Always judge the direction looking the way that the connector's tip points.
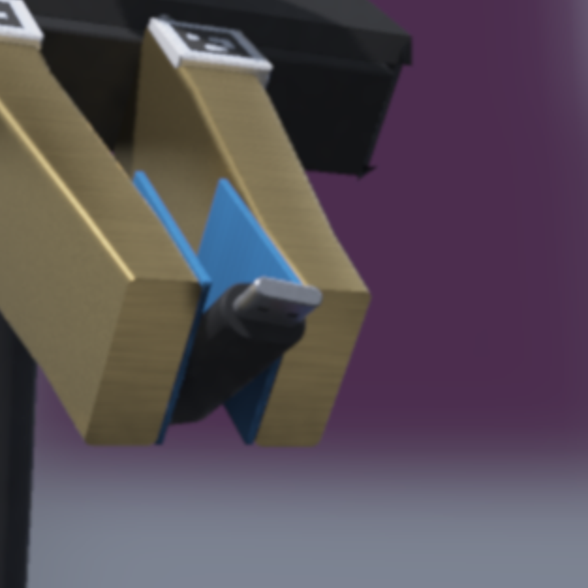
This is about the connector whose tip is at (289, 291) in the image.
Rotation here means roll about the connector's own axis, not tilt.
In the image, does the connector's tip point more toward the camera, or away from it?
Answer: toward
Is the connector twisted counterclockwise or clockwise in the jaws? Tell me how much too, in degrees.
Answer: 10 degrees counterclockwise
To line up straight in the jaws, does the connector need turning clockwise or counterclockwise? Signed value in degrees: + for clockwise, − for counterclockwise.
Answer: 10
